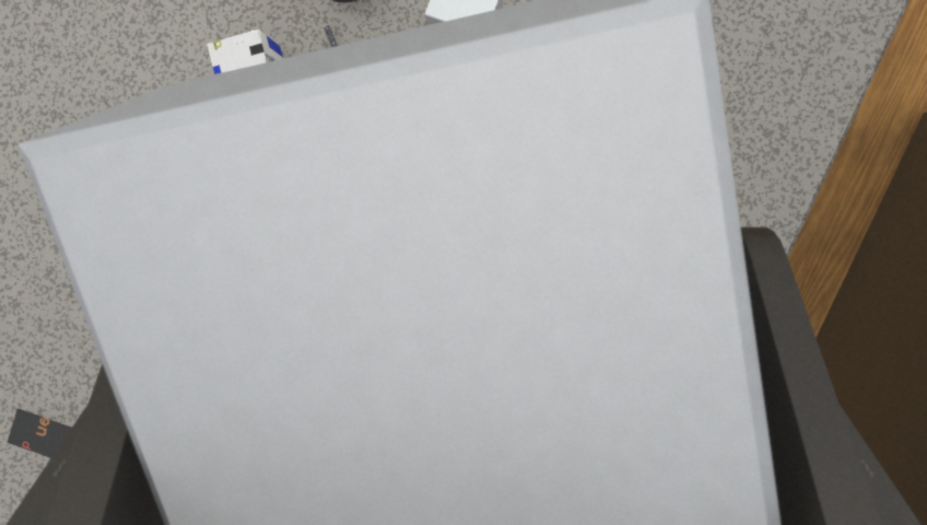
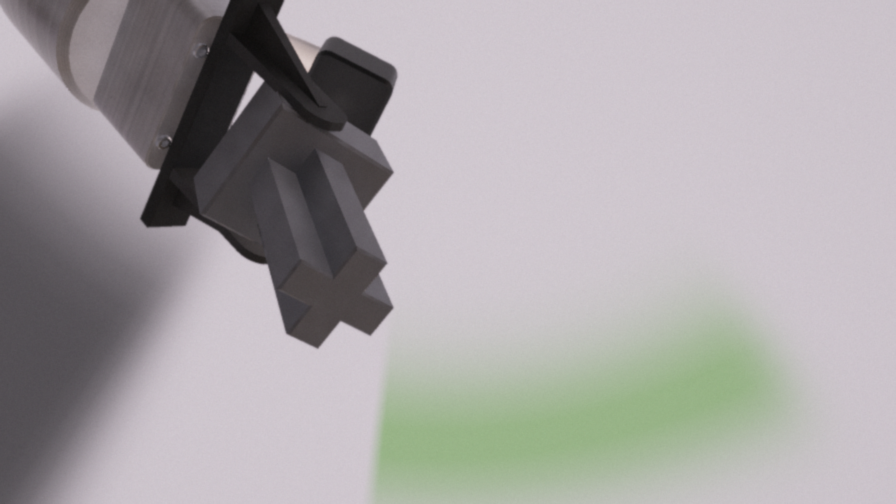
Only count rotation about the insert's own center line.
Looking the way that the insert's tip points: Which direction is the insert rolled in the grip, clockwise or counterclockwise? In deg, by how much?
counterclockwise, 13 degrees
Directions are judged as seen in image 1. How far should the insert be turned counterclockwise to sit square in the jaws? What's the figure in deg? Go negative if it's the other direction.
-13
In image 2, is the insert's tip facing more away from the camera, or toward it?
toward
